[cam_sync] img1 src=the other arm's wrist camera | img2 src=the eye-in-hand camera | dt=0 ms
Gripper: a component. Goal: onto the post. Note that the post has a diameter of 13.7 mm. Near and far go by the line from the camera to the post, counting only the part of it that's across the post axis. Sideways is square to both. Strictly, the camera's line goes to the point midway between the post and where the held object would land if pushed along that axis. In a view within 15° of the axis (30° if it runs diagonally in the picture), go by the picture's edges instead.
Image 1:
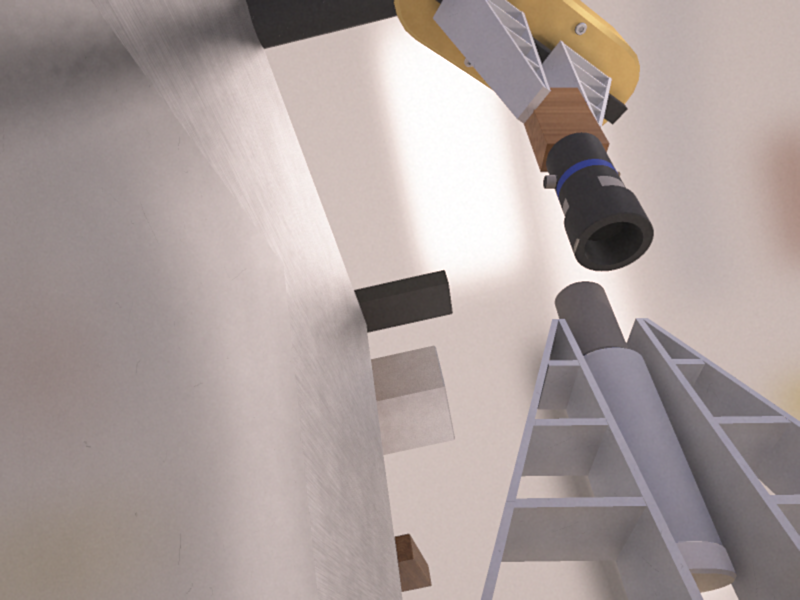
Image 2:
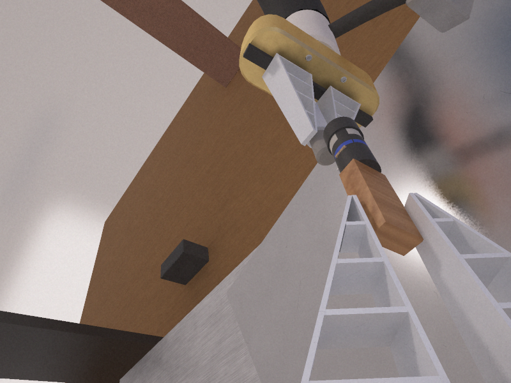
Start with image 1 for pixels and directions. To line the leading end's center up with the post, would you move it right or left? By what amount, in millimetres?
12.8 mm left
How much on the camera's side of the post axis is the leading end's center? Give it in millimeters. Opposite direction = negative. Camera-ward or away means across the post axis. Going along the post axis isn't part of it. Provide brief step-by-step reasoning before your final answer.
Image 1: leading end at (613, 244), post at (578, 294)
Image 2: leading end at (340, 132), post at (327, 157)
Let g be the gap along the axis, d the offset away from image 1's camera, and s the offset to the right in image 1
s ≈ 12.8 mm
In image 1 it looks 9.4 mm out along the axis: 0.77 g - 0.64 d + 0.04 s = 9.4
In image 2 it looks 12.0 mm across the axis (right is positive): -1.0 d - 0.04 s = 12.0
Solving: g = 1.1 mm, d = -12.5 mm
=> 12.5
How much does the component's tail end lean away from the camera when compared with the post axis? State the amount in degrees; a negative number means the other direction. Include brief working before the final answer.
Leading end at (613, 244)
50 mm back along its center line: (568, 146)
If it were straight, that would be at (566, 143)
The difference has a component of 3.1 px away from the camera
At about 2.56 px/mm, that's 3.1 / 2.56 = 1.2 mm
Its tail end leans asin(1.2 / 50) = 1° that way, so its leading end points towards the camera
=> 1
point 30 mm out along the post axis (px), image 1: (554, 226)
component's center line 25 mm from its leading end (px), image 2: (352, 155)
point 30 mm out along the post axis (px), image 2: (341, 187)
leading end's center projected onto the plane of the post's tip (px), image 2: (339, 131)
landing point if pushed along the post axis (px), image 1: (614, 247)
